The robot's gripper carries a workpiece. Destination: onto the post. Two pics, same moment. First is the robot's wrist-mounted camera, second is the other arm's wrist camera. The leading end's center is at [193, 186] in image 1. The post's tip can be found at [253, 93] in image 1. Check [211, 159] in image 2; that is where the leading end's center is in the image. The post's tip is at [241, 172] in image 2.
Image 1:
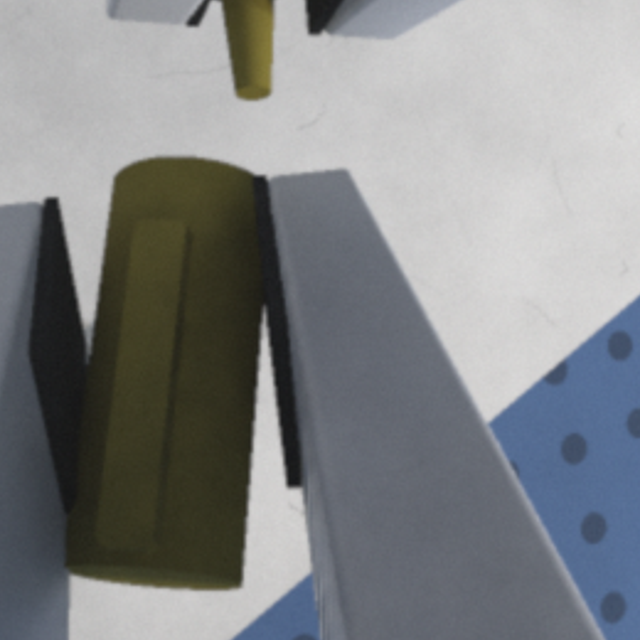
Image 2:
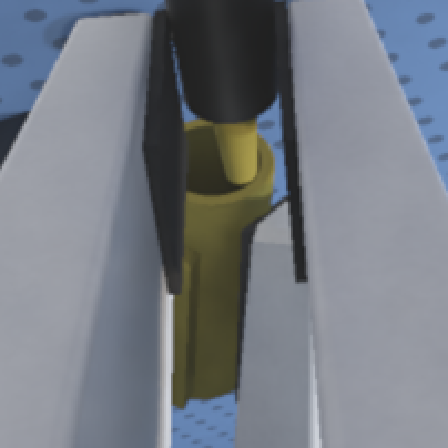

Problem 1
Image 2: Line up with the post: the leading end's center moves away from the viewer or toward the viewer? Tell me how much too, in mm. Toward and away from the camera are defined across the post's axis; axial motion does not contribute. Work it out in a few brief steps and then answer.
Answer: Image 2: leading end at [211, 159], post at [241, 172]
Image 1: leading end at [193, 186], post at [253, 93]
Let g be the gap along the axis, d the offset away from image 2's camera, and s the offset to the right in image 2
s ≈ -2.8 mm
In image 2 it looks -1.7 mm out along the axis: 0.7 g - 0.71 d - 0.01 s = -1.7
In image 1 it looks 7.4 mm out along the axis: 0.92 g + 0.37 d + 0.15 s = 7.4
Solving: g = 5.4 mm, d = 7.7 mm
So: 7.7 mm toward
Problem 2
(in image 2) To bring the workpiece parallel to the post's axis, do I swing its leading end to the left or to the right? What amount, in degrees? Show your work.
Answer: Leading end at [211, 159]
30 mm back along its center line: [201, 347]
If it were straight, that would be at [237, 342]
The difference has a component of 35.7 px to the left
At about 8.59 px/mm, that's 35.7 / 8.59 = 4.2 mm
Its tail end leans asin(4.2 / 30) = 8° that way, so its leading end points to the right
So: 8° left
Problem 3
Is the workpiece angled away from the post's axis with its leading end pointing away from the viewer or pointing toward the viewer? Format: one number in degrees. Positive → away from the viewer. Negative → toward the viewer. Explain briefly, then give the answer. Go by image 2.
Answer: Leading end at [211, 159]
30 mm back along its center line: [201, 347]
If it were straight, that would be at [237, 342]
The difference has a component of 0.2 px toward the viewer
At about 7.17 px/mm, that's 0.2 / 7.17 = 0.0 mm
Its tail end leans asin(0.0 / 30) = 0° that way
So: 0
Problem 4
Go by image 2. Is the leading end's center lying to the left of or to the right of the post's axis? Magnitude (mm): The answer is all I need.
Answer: 2.8 mm left
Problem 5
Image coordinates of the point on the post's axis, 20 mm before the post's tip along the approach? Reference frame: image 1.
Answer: [267, 341]
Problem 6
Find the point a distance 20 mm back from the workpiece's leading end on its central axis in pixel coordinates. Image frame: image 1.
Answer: [167, 430]
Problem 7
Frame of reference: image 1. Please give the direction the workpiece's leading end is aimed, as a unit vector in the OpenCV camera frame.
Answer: [0.08, -0.89, 0.45]
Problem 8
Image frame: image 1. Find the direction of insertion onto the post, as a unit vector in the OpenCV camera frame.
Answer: [-0.05, -0.91, 0.41]
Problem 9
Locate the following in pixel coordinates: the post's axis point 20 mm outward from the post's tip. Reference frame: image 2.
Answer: [257, 307]
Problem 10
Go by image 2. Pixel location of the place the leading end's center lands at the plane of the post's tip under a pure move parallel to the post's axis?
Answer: [206, 121]
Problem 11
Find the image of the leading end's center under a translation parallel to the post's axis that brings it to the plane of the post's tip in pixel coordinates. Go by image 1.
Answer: [191, 126]
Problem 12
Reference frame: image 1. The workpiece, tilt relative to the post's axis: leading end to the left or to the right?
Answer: right
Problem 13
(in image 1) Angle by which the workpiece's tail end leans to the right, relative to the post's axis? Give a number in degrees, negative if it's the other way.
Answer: -7
